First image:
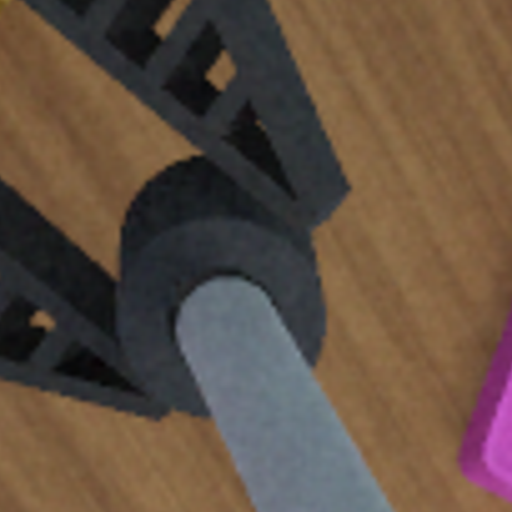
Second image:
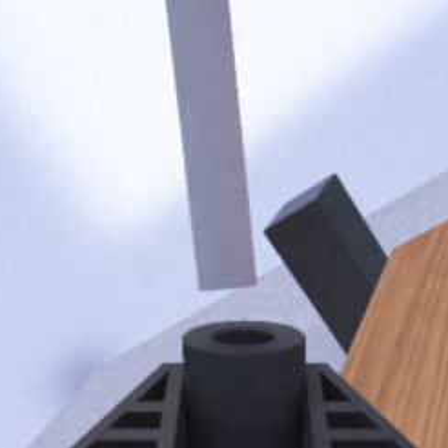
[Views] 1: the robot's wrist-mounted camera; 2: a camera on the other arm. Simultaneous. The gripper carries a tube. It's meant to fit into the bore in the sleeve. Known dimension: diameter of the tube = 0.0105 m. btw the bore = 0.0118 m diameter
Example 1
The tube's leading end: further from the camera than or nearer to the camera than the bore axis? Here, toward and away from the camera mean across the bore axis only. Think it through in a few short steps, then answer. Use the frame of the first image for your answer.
The first image: leading end at (226, 326), bore at (221, 323)
The second image: leading end at (228, 287), bore at (243, 335)
Let g be the gap along the axis, d the offset away from the first image's camera, and s the offset to the right in the first image
s ≈ 0.5 mm
In the first image it looks 0.4 mm out along the axis: 0.36 g + 0.93 d = 0.4
In the second image it looks 8.4 mm out along the axis: 0.96 g + 0.16 d + 0.21 s = 8.4
Solving: g = 9.2 mm, d = -3.1 mm
Answer: Nearer
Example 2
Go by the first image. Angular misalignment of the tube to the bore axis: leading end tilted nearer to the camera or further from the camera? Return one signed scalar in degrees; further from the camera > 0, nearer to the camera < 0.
-1
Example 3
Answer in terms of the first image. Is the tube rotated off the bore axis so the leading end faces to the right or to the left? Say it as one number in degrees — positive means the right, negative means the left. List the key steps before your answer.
Leading end at (226, 326)
30 mm back along its center line: (290, 448)
If it were straight, that would be at (233, 447)
The difference has a component of 56.5 px to the right
At about 10.88 px/mm, that's 56.5 / 10.88 = 5.2 mm
Its back end leans asin(5.2 / 30) = 10° that way, so its leading end points to the left
Answer: -10
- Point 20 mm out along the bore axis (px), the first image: (225, 396)
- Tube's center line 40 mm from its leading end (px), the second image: (201, 43)
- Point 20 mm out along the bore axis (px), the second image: (243, 224)
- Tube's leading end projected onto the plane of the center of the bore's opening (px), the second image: (228, 337)
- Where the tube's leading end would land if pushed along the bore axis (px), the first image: (224, 295)
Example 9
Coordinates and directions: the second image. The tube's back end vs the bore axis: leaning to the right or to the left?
Left
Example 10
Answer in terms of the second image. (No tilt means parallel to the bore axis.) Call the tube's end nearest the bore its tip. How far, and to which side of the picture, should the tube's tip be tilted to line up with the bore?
5° to the left
